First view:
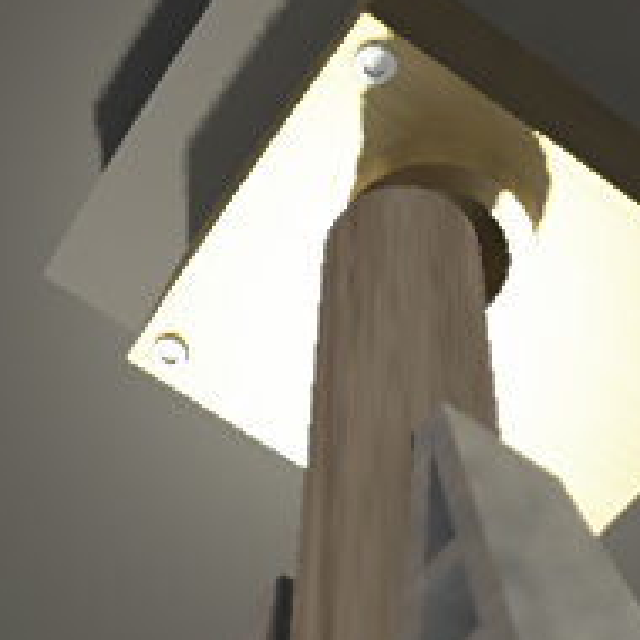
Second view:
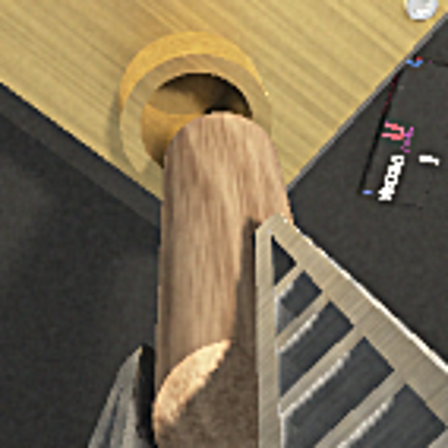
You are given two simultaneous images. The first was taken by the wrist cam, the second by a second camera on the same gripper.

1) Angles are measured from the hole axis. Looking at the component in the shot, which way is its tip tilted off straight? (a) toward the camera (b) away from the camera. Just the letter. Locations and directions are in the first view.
a
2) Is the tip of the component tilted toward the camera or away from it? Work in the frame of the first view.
toward
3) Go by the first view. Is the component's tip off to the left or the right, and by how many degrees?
The left, 6°
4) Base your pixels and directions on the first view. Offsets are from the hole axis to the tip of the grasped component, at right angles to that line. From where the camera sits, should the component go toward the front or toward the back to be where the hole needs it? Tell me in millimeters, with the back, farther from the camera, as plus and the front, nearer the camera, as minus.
+3.6 mm
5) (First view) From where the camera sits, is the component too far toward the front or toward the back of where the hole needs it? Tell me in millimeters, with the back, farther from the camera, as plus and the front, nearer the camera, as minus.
-3.6 mm
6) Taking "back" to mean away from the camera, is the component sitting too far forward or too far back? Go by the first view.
too far forward
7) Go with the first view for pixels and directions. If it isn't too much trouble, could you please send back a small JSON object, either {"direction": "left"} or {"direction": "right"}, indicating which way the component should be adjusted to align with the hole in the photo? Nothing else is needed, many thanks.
{"direction": "right"}
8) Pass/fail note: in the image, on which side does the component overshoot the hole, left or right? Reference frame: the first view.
Left
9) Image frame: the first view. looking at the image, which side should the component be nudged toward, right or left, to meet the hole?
right
